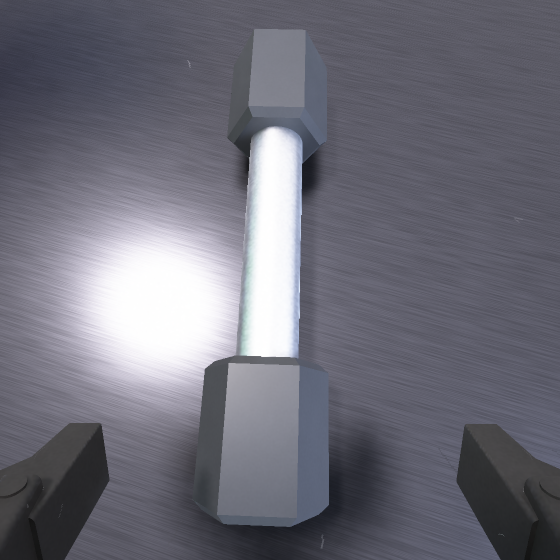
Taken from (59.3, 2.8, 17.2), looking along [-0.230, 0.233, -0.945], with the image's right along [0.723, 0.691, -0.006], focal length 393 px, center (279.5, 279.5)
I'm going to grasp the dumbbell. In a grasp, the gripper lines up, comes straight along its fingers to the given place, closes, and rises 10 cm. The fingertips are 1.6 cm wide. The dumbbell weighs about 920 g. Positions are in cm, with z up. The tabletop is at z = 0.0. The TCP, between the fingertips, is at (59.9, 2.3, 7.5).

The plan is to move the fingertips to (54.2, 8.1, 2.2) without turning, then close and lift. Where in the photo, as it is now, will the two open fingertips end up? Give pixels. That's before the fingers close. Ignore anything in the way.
(185, 231) and (375, 231)

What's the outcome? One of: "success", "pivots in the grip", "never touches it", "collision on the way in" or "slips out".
success

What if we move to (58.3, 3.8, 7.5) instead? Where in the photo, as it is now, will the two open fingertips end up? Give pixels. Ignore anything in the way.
(114, 354) and (442, 354)

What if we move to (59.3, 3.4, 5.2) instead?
(158, 399) and (432, 400)
